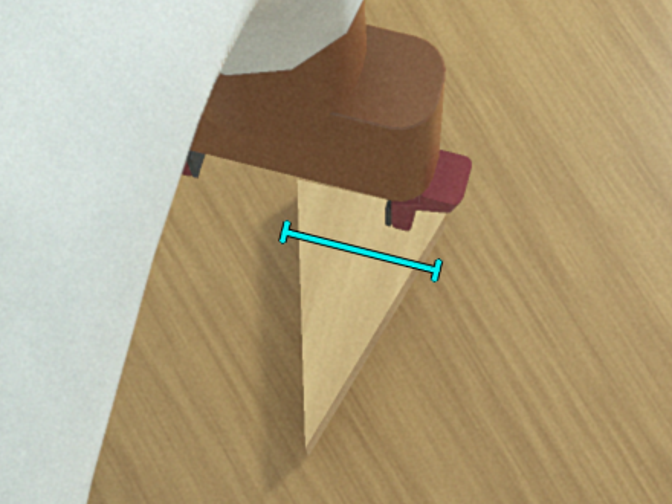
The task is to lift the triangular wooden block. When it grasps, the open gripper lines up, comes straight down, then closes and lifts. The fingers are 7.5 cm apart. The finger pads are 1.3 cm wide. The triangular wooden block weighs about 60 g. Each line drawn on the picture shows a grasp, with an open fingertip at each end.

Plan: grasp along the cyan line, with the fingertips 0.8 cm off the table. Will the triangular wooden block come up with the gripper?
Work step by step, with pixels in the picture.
Open fingertips: (284, 231) and (436, 270)
Way in: clear.
The fingers overlap it by 1.5 cm from their tips.
Width at the pads: 6.1 cm
Once gripped, the pads press on it about 15° from head-on.
Weight: about 60 g
Center of mass: (350, 284), 1.8 cm horizontally from the middle of where it's gripped
The pads can hold that.
Answer: Yes
